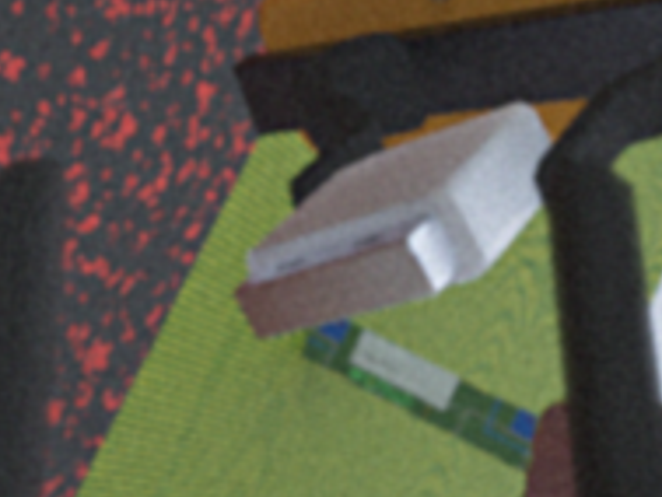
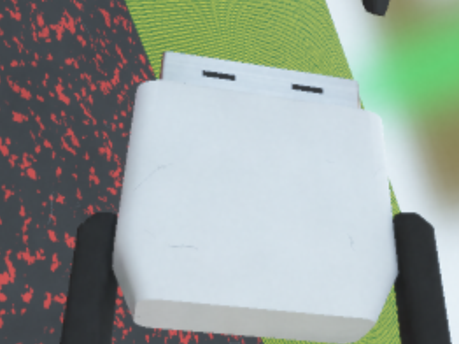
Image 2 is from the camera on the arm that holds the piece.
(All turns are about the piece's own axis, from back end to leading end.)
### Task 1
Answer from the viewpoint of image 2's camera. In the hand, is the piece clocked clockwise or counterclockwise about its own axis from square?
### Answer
clockwise
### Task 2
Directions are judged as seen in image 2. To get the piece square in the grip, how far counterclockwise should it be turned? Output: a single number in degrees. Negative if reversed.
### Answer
12
